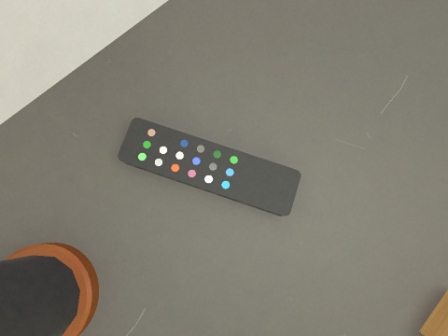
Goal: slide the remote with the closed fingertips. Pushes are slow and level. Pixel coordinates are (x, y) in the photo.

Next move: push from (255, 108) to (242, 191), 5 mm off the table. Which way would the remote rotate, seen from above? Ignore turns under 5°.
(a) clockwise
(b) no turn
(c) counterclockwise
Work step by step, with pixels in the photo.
In the photo, it goes mostly down.
The center of mass is at (208, 166).
The push's line passes right of the center of mass.
Pushing down, right of the center of mass, turns it clockwise.
Answer: a
